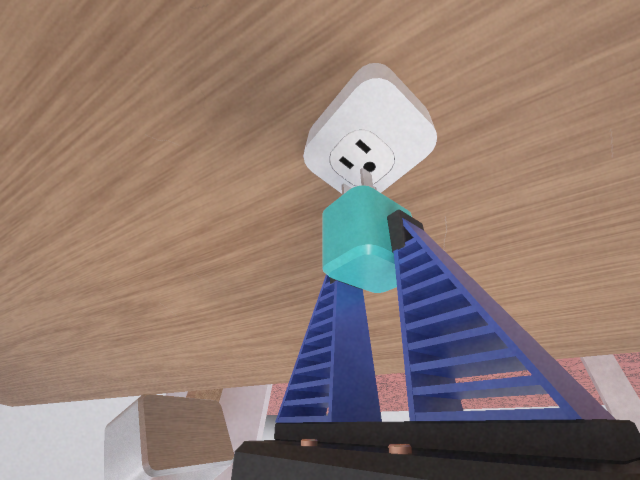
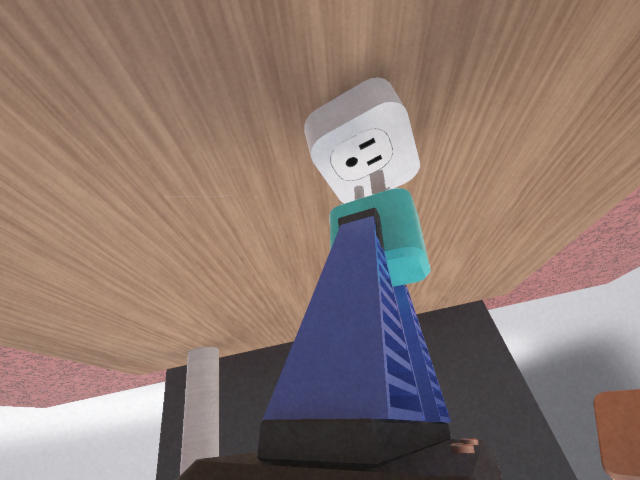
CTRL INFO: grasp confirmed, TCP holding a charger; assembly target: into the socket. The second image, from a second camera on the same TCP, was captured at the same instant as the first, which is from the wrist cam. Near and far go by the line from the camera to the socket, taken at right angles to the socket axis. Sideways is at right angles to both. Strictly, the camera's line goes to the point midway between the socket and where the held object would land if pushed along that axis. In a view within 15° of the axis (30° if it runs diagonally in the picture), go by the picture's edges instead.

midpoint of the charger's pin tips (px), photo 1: x=363, y=183
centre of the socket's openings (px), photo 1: x=361, y=160
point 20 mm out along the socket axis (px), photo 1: x=361, y=183
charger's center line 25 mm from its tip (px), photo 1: x=368, y=224
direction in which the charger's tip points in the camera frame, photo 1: [0.00, -0.84, 0.54]
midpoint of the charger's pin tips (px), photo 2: x=369, y=184
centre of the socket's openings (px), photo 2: x=361, y=157
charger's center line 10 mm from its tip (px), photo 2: x=371, y=199
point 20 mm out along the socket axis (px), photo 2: x=372, y=184
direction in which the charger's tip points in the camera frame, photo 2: [0.00, -0.84, 0.54]
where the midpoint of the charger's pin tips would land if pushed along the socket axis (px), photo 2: x=359, y=158
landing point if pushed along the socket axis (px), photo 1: x=363, y=162

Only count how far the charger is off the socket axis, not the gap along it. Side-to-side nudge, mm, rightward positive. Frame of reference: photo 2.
1.3 mm

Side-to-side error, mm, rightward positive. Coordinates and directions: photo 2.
-1.3 mm

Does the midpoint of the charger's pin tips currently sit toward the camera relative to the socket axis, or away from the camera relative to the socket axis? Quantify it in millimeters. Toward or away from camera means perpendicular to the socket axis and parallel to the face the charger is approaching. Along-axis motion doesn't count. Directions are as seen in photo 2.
0.0 mm

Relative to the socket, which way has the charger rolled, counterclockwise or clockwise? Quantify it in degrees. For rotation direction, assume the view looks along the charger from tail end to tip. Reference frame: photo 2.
0°

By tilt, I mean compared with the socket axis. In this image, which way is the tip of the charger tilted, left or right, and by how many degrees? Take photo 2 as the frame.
Right, 10 degrees

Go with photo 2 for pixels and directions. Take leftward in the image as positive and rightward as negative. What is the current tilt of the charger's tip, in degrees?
-10°

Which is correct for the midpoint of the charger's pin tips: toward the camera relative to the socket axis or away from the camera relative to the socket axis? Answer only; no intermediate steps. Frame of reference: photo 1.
away
